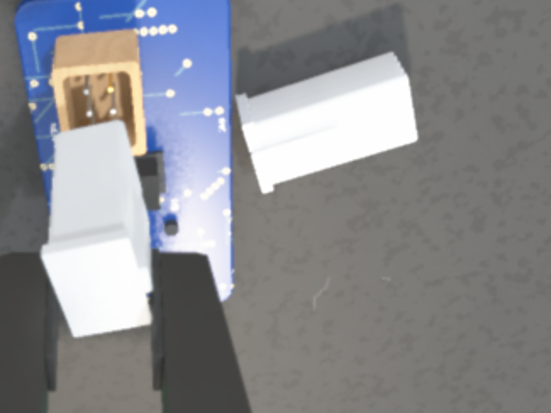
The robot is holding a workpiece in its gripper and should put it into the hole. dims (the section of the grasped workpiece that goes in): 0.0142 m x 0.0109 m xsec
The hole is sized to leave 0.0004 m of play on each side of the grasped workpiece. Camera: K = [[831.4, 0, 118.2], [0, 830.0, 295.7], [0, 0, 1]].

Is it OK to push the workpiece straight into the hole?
Not yet. Swing the workpiece's rear end 2° toward the viewer, pivoting on its tip. Twist it 8° clockwise, as seen from its rear end. Then slide it straight in.
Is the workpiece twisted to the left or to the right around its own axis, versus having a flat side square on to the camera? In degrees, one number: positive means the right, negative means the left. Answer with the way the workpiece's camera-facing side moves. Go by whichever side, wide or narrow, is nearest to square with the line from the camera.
-14
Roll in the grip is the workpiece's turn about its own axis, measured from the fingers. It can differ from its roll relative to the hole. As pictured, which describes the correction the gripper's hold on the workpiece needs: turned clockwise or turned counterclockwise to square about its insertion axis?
It needs to be turned clockwise.
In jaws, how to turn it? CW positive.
+14°
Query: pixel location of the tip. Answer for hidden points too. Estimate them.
[99, 162]
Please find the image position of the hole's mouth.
[100, 113]
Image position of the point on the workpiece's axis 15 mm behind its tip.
[99, 221]
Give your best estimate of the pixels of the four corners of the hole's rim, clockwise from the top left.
[61, 76], [130, 70], [137, 147], [73, 153]
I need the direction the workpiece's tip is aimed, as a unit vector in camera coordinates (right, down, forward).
[-0.02, -0.69, 0.72]
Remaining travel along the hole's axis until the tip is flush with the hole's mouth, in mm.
16 mm
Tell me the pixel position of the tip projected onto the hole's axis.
[99, 162]
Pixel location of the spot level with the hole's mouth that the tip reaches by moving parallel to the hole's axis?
[100, 114]
